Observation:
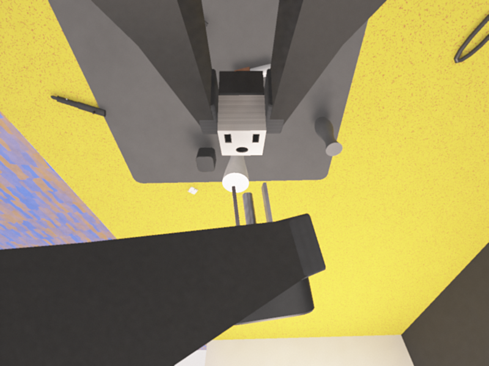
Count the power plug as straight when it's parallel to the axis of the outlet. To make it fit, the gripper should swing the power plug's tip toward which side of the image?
Right
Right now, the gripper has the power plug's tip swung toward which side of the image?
Left
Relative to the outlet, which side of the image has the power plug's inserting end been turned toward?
Left
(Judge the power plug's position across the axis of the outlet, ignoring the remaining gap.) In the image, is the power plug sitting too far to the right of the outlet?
Yes
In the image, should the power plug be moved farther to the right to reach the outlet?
No
